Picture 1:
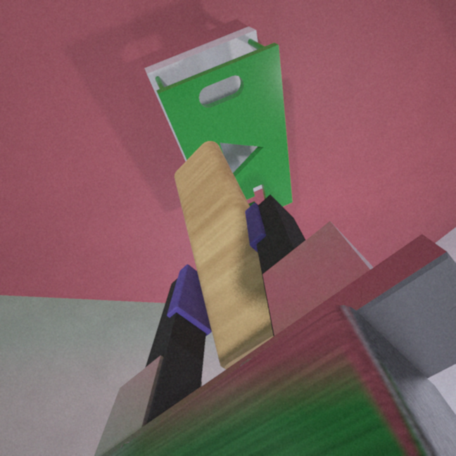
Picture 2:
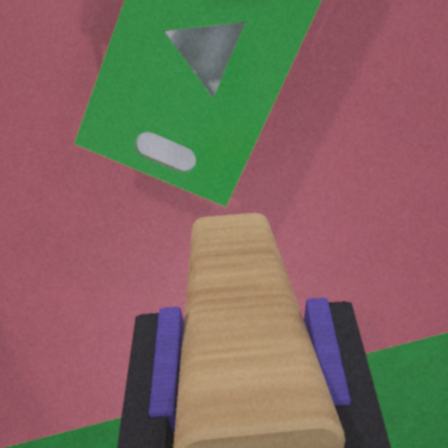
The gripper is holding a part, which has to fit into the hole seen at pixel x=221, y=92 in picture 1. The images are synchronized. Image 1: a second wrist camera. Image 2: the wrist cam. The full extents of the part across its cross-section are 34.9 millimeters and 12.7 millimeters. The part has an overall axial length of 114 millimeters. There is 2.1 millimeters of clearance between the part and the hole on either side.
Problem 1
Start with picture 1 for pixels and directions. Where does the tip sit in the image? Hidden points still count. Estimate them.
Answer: (196, 162)
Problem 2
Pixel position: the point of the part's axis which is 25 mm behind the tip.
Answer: (205, 186)
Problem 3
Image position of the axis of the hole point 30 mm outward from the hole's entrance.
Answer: (234, 105)
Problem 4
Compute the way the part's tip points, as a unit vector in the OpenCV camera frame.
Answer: [-0.27, -0.68, 0.68]
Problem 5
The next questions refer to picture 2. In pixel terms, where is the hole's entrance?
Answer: (165, 153)
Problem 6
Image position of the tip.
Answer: (230, 227)
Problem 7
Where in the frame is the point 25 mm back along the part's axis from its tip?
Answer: (233, 252)
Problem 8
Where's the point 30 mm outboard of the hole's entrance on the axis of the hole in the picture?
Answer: (157, 164)
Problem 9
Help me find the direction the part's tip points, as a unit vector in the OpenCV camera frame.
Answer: [-0.07, -0.29, 0.95]
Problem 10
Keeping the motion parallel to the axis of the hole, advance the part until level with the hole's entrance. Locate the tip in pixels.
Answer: (229, 181)
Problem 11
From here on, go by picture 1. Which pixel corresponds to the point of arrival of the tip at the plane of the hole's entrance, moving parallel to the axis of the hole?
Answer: (172, 112)
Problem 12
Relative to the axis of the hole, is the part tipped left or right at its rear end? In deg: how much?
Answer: 3° left
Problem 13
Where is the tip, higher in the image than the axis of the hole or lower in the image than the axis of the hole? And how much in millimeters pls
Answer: 10.6 mm lower
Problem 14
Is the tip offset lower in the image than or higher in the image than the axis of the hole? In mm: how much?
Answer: 10.6 mm lower
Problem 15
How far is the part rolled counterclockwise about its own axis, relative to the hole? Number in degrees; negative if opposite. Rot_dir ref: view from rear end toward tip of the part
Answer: 27
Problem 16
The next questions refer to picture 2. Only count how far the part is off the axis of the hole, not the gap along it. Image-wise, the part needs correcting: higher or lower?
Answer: Higher
